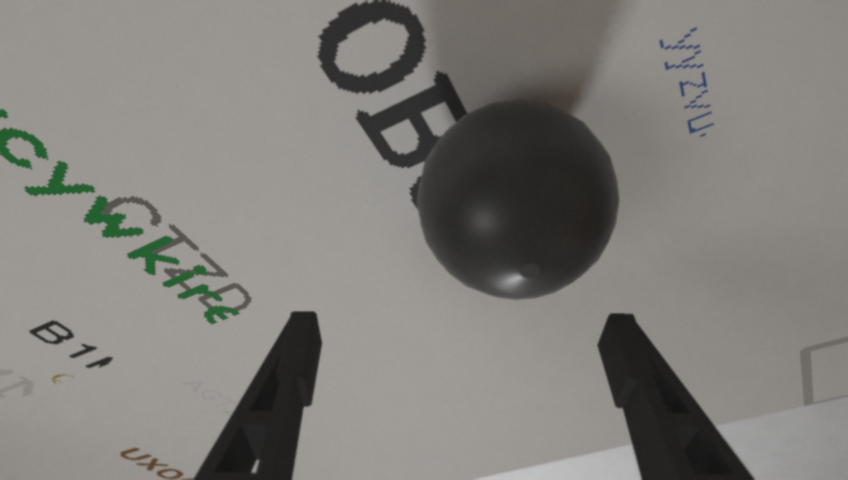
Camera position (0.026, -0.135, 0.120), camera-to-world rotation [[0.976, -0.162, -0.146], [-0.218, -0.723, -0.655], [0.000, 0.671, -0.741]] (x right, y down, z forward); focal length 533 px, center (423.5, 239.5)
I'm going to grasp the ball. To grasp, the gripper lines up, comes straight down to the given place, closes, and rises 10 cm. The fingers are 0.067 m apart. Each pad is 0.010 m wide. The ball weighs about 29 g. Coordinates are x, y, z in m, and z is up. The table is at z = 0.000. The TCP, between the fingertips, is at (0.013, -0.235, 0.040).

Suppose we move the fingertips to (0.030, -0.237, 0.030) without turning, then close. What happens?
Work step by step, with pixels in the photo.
Open fingertips: (395, 292) and (662, 294)
Their height above the table: 0.030 m
Way in: clear.
The fingers overlap it by 0.006 m from their tips.
They only catch its edge, so the first finger pushes it aside.
Answer: A finger catches its edge, and pushes it aside.

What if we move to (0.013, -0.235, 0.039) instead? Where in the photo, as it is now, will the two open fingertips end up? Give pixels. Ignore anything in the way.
(320, 323) and (600, 325)

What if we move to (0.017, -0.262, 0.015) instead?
(375, 316) and (594, 318)

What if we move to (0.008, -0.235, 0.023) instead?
(309, 279) and (564, 280)

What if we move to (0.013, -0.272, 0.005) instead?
(374, 311) and (575, 312)

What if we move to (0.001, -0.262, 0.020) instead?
(322, 335) and (543, 337)

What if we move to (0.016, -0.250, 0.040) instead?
(351, 362) and (613, 364)
